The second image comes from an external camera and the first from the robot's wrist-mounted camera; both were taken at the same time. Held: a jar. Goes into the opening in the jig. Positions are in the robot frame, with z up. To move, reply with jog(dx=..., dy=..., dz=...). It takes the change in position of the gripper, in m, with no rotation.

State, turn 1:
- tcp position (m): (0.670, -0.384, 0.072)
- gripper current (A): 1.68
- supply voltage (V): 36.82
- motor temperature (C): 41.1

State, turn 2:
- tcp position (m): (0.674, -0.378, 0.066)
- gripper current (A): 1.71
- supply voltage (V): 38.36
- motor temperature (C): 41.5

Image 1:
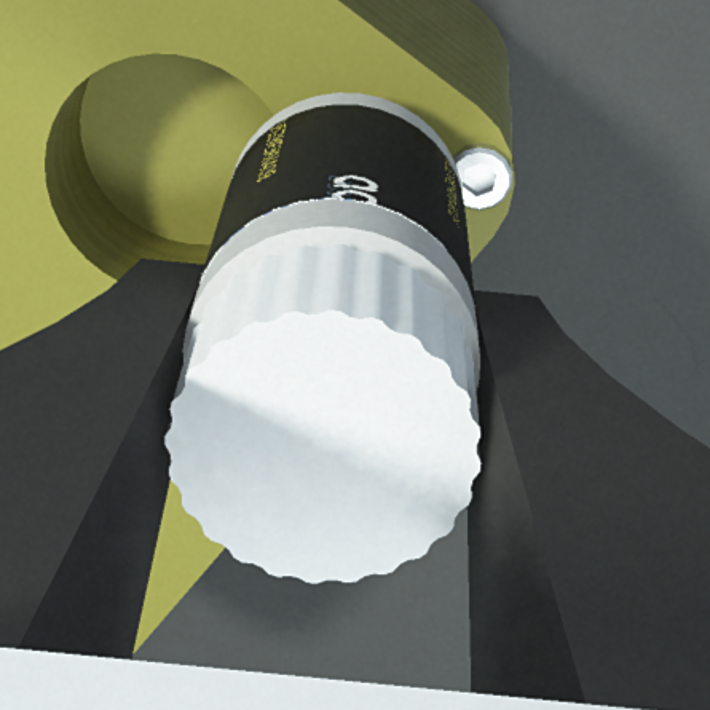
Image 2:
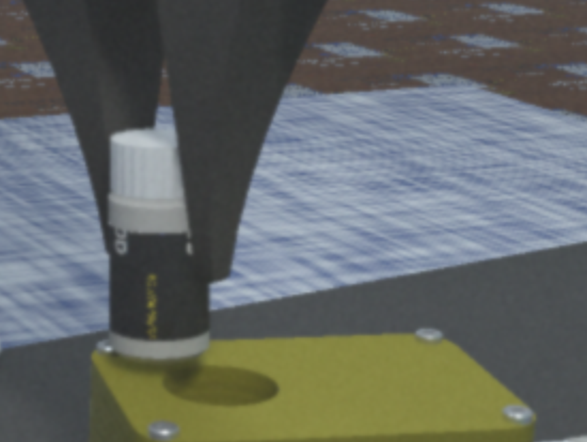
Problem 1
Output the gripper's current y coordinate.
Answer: -0.378
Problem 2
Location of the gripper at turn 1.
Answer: (0.670, -0.384, 0.072)
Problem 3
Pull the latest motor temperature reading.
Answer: 41.5 C
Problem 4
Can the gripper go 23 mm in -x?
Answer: jog(dx=-0.023, dy=0.000, dz=0.000)
